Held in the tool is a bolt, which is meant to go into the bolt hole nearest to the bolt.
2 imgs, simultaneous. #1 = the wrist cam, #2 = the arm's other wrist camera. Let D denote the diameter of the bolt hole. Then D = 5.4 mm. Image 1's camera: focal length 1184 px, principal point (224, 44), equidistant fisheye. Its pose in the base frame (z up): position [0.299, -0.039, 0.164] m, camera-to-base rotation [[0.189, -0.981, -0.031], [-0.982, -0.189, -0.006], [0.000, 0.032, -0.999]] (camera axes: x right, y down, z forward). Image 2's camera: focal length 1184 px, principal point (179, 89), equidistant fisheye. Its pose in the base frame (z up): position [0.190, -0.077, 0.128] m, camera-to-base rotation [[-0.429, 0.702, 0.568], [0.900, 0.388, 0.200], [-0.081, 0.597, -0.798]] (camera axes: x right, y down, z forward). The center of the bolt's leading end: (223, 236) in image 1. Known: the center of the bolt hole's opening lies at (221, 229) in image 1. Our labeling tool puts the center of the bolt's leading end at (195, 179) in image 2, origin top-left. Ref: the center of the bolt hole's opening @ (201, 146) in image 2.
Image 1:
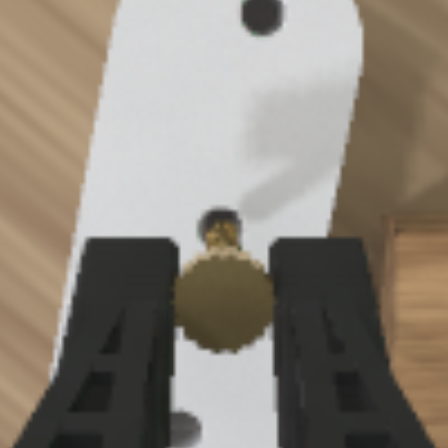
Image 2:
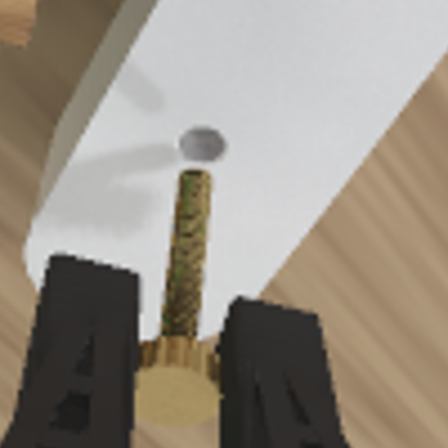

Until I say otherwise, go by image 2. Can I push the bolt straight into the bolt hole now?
Yes. It's lined up and straight, so push it straight in.
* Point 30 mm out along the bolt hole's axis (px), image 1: (220, 286)
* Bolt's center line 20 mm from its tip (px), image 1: (223, 275)
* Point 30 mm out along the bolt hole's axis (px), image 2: (181, 340)
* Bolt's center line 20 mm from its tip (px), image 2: (181, 308)
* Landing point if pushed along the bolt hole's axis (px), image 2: (198, 147)
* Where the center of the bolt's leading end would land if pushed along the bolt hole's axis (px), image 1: (223, 227)
